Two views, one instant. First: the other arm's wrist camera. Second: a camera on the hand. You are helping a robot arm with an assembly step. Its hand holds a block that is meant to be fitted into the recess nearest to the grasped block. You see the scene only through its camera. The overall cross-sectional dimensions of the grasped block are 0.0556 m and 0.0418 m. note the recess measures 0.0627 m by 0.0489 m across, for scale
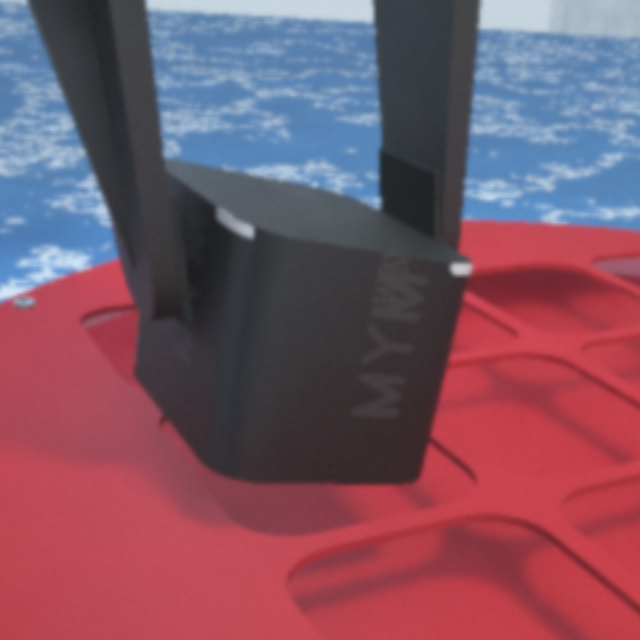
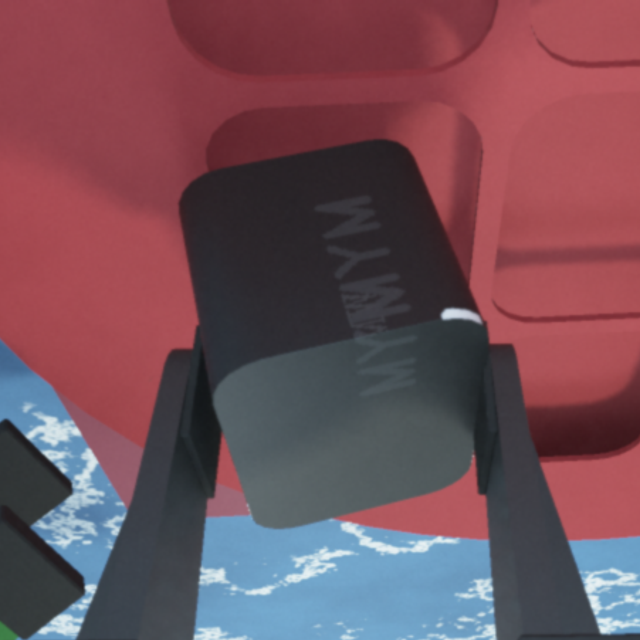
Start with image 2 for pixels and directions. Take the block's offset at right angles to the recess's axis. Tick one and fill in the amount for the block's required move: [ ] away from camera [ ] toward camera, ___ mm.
Toward camera, 0.8 mm
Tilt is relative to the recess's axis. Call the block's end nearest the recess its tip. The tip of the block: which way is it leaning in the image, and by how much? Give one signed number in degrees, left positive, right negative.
12.2°
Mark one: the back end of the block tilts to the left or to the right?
right
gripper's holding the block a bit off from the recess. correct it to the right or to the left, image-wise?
to the right
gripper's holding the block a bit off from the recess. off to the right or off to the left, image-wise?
to the left
